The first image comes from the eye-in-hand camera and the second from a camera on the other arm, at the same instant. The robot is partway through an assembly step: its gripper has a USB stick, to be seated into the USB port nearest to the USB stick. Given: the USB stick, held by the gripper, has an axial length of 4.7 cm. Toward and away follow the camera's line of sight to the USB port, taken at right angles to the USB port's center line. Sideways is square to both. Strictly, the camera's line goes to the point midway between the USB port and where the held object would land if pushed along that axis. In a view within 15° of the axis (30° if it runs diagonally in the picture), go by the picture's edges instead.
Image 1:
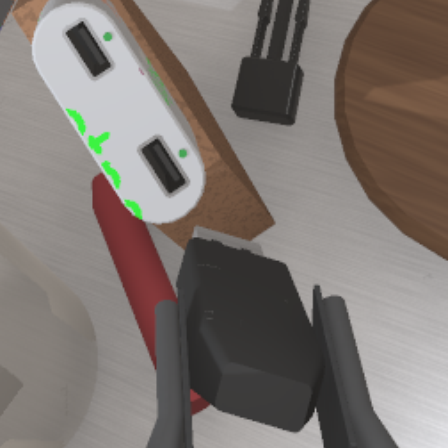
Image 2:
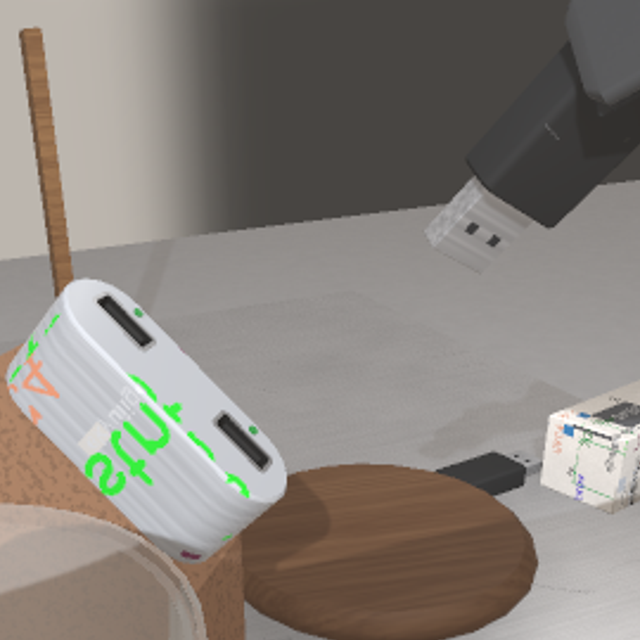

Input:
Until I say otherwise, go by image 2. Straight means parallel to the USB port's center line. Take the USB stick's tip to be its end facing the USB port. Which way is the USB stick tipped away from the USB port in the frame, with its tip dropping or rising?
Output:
dropping
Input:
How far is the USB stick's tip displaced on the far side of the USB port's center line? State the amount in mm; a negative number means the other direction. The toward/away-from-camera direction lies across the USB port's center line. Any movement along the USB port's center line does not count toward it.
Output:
7.9
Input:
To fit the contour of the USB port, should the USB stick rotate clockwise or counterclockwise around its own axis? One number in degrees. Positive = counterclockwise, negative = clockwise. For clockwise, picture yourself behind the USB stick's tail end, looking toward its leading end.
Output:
-41
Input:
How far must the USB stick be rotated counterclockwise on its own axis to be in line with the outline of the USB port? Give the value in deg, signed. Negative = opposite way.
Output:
-41
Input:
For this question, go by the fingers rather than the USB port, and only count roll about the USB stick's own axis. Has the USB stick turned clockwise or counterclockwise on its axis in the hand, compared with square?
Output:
clockwise
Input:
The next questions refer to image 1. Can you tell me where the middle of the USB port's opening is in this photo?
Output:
(163, 166)
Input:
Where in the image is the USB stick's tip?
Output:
(224, 246)
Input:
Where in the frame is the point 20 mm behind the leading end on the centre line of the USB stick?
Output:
(237, 298)
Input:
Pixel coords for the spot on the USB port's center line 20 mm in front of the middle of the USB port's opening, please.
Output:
(170, 200)
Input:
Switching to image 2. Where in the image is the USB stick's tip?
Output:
(451, 253)
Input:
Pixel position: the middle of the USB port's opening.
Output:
(243, 441)
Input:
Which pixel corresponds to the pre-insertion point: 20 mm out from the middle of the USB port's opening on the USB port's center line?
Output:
(313, 375)
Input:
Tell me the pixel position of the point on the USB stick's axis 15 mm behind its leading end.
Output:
(522, 179)
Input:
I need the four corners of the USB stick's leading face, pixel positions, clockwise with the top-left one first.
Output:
(422, 231), (470, 258), (481, 274), (431, 248)
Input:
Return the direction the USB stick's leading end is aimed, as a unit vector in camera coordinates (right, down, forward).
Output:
[-0.54, 0.60, 0.59]
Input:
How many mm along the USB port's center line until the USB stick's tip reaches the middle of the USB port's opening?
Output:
49.1 mm
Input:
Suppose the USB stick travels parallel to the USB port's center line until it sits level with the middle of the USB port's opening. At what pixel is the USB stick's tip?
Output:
(261, 429)
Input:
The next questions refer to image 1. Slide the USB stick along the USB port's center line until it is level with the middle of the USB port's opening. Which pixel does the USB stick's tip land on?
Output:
(194, 151)
